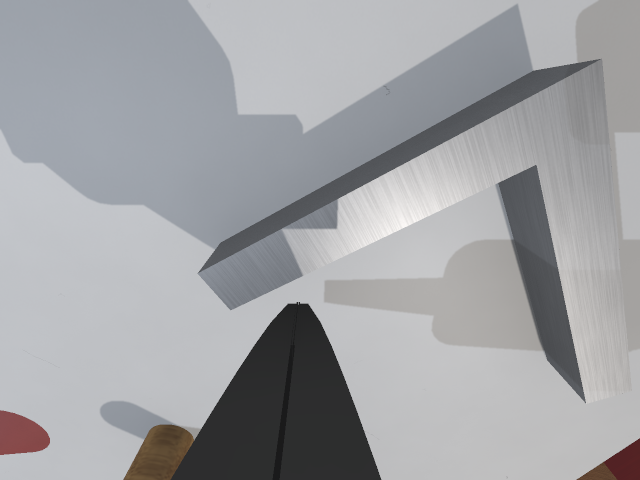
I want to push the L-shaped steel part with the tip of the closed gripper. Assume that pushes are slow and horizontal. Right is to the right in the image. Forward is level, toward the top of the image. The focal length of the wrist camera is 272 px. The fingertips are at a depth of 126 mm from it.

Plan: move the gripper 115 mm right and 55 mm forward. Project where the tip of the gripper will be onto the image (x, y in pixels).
(601, 199)

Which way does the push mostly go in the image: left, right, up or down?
right

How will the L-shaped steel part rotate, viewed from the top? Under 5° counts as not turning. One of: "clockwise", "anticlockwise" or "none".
none

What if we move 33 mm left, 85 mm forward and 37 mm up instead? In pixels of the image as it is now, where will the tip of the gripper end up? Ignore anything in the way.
(105, 109)

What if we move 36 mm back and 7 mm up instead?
(300, 379)

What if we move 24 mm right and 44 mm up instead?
(364, 409)
